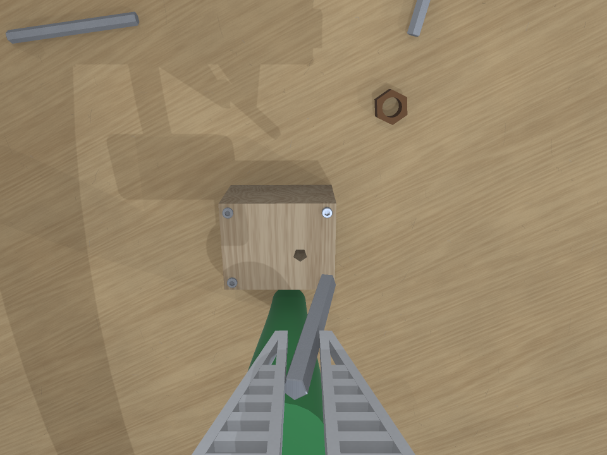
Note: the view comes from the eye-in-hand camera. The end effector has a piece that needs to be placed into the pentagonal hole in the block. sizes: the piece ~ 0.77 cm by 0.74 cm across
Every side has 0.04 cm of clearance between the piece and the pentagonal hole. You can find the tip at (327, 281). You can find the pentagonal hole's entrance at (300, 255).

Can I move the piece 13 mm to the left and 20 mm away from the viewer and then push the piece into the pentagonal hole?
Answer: Not yet. Swing the piece's rear end 11° to the right, pivoting on its tip. Then make that move, and slide it straight in.
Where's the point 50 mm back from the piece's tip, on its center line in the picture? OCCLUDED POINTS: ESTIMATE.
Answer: (307, 346)
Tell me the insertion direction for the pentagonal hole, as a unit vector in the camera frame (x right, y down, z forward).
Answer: [0.00, -0.33, 0.95]
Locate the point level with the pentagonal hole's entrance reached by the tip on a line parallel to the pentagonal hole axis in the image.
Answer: (320, 223)
